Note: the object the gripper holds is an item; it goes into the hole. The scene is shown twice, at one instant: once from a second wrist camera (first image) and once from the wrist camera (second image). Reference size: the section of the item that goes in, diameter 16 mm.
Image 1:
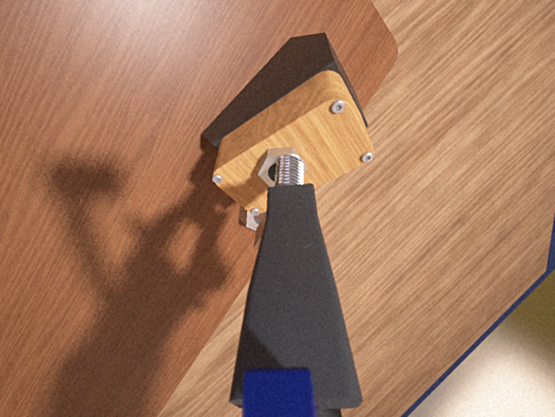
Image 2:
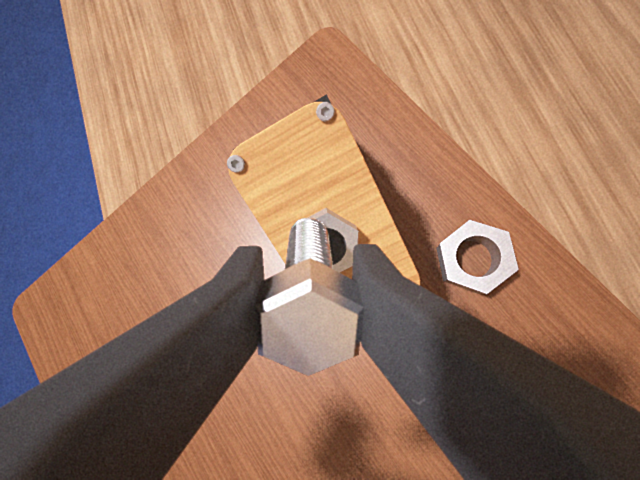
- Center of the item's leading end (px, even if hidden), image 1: (290, 163)
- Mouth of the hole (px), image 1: (281, 173)
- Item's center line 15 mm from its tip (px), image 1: (289, 181)
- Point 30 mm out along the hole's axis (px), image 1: (282, 210)
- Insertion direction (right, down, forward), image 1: [0.01, -0.75, 0.66]
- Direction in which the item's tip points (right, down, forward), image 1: [0.07, -0.75, 0.66]
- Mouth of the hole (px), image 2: (325, 247)
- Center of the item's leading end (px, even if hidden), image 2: (309, 235)
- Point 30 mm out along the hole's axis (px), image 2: (331, 281)
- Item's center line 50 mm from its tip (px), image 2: (309, 310)
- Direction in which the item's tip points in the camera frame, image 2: [-0.02, -0.42, 0.91]
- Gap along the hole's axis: 0.6 mm
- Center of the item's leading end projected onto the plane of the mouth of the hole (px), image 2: (308, 234)
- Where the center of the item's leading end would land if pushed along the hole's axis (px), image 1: (290, 163)
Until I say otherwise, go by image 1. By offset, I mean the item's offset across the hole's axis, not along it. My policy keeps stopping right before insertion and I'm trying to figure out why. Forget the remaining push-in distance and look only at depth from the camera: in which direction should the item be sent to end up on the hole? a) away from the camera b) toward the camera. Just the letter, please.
a
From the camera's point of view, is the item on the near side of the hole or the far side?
The near side.
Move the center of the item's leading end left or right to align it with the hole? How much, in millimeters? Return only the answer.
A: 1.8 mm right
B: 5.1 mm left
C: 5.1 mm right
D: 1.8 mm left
B
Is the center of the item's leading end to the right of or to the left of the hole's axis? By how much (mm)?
Right, 5.1 mm
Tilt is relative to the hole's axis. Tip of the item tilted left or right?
Right
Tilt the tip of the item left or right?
Left
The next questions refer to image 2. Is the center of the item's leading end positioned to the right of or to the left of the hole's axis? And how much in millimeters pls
Left, 6.4 mm
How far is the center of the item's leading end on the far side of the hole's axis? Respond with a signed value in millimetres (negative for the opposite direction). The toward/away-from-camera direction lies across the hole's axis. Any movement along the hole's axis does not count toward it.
-6.2
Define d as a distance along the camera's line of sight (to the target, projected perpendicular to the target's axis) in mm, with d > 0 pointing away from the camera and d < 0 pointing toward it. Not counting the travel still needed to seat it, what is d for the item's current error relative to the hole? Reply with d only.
-6.2
